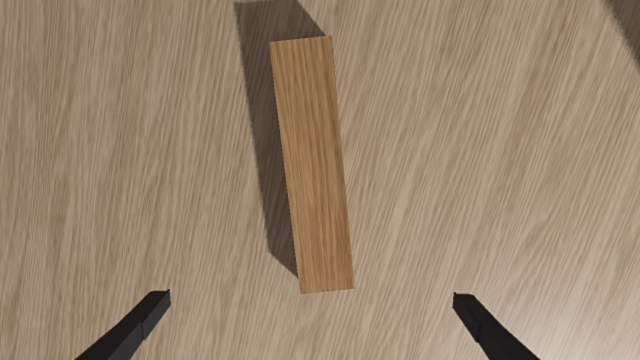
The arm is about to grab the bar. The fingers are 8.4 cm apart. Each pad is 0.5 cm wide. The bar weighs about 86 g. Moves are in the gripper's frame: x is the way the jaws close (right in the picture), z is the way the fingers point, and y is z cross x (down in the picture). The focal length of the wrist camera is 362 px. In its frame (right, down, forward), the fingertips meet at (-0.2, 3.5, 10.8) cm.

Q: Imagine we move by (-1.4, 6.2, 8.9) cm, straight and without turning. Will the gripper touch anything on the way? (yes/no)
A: no

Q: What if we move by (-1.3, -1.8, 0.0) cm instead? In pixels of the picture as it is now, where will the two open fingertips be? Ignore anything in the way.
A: (120, 237) and (413, 241)

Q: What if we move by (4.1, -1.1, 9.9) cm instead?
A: (311, 188) and (461, 190)

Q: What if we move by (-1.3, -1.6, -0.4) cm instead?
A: (113, 250) and (418, 254)

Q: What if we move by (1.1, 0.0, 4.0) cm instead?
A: (235, 246) and (441, 248)

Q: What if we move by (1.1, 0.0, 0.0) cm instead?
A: (209, 297) and (490, 300)

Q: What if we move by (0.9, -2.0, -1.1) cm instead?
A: (185, 248) and (510, 252)

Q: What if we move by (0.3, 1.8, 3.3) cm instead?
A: (212, 295) and (424, 297)

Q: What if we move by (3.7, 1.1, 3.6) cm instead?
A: (301, 276) and (508, 278)
